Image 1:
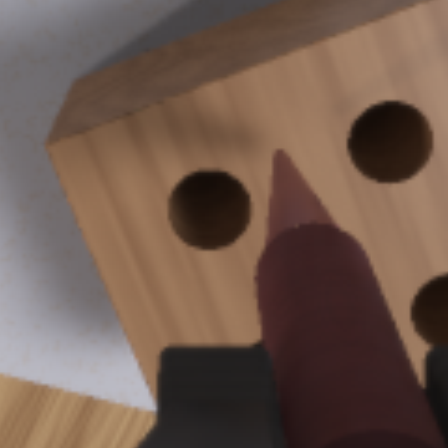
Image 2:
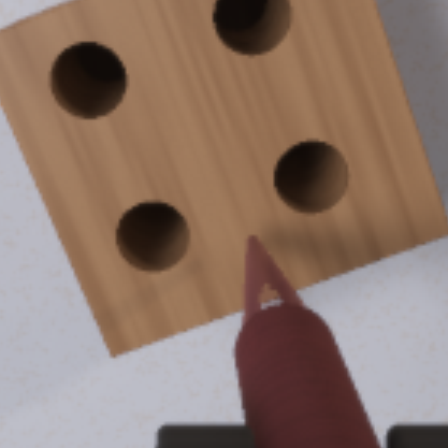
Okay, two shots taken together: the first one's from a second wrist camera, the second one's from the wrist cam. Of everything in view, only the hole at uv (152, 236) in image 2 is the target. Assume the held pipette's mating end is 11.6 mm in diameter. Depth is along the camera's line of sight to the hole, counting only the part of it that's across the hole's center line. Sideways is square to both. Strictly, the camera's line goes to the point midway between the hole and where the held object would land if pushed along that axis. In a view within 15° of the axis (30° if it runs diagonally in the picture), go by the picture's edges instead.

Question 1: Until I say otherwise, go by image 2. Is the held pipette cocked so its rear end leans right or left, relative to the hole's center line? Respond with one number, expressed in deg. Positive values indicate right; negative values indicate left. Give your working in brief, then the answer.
Tip at (252,240)
50 mm back along its center line: (283,345)
If it were straight, that would be at (279,347)
The difference has a component of 3.7 px right
At about 7.42 px/mm, that's 3.7 / 7.42 = 0.5 mm
Its rear end leans asin(0.5 / 50) = 1° that way, so its tip points left
Answer: +1
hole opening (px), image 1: (390,142)
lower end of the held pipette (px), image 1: (280,156)
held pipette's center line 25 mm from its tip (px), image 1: (293,205)
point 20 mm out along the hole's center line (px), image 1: (414,177)
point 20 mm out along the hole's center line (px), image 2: (150,270)
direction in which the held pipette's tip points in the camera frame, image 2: [-0.01, -0.25, 0.97]
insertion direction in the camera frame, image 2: [0.00, -0.25, 0.97]
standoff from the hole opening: 5.4 mm
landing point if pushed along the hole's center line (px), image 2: (250,232)
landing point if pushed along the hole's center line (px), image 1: (277,147)
